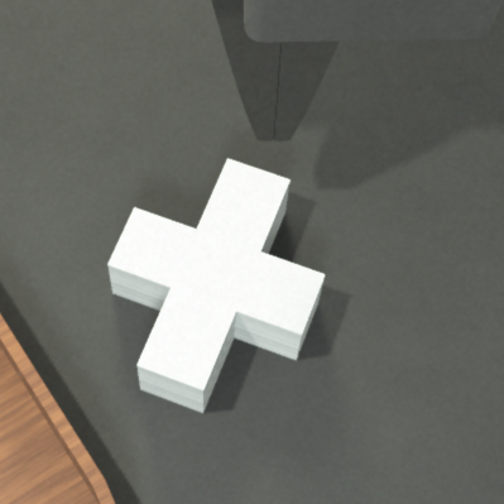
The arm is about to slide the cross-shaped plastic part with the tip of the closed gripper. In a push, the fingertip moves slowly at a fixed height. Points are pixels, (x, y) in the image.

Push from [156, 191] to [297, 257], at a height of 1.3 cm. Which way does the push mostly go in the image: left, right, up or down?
right

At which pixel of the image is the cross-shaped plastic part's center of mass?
[215, 284]

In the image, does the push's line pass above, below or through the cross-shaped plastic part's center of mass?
Above it

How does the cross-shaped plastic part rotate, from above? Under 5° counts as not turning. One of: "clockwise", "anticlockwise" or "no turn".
clockwise
